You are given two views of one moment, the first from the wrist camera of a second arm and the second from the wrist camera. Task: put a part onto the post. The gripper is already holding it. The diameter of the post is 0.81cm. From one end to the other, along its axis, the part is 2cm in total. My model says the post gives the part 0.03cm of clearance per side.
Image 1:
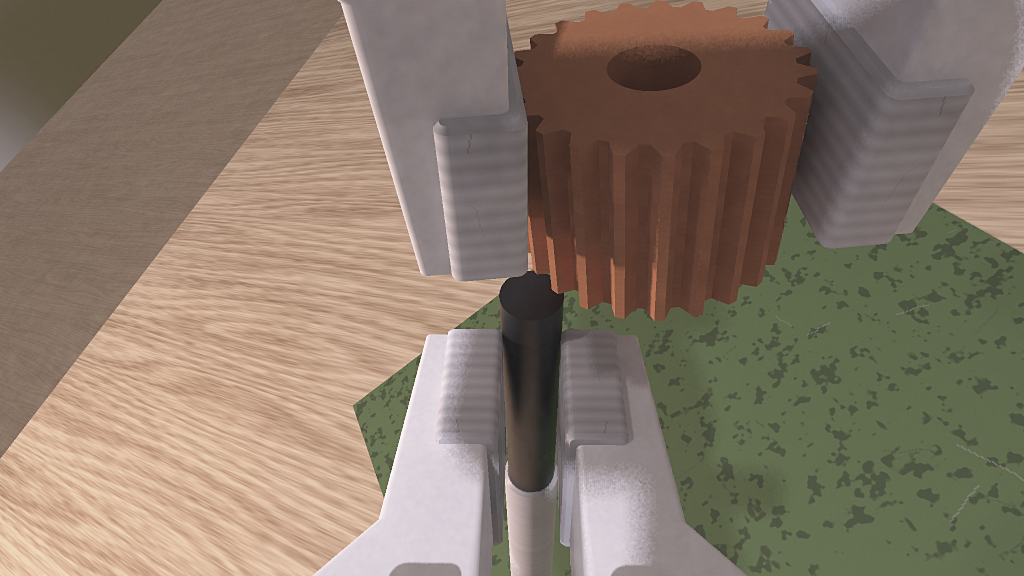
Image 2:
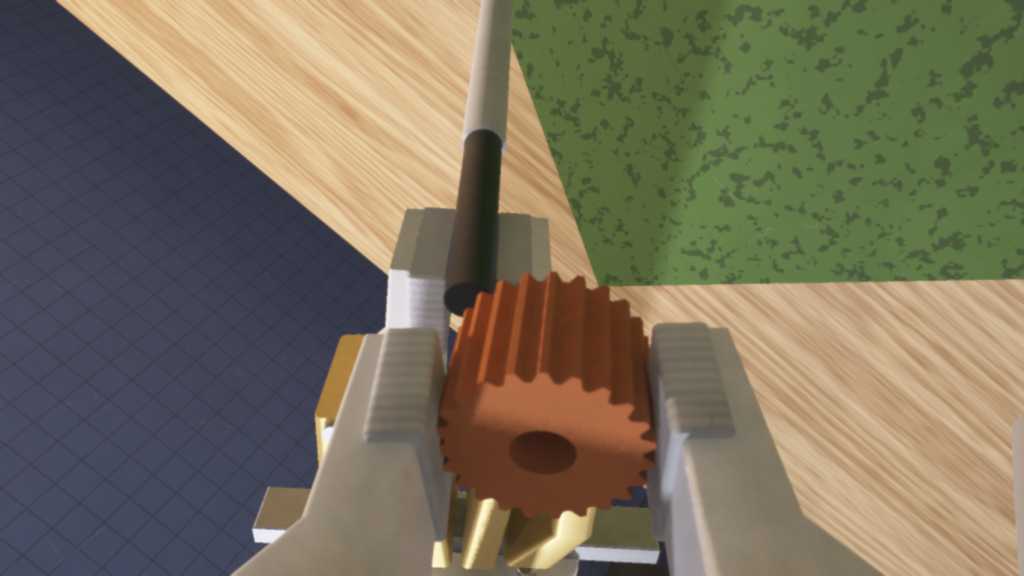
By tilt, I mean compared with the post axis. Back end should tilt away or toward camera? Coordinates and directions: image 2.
away

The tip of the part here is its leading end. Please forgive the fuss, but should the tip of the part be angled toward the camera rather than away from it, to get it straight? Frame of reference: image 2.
Yes

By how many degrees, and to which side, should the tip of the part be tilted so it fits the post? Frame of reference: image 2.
5.2° to the left

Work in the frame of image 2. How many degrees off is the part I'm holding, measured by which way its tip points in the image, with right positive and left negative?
5.2°

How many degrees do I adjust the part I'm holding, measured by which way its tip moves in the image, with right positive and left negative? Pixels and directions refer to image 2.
-5.2°

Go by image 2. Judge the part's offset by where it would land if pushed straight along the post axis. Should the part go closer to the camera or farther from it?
Farther

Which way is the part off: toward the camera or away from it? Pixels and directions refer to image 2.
Toward the camera, 0.7 mm.

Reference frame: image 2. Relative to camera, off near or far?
Near

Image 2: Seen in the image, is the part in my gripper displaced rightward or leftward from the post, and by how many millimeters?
Rightward, 13.2 mm

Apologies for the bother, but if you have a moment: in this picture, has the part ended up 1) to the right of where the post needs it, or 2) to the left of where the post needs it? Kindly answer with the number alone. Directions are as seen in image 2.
1
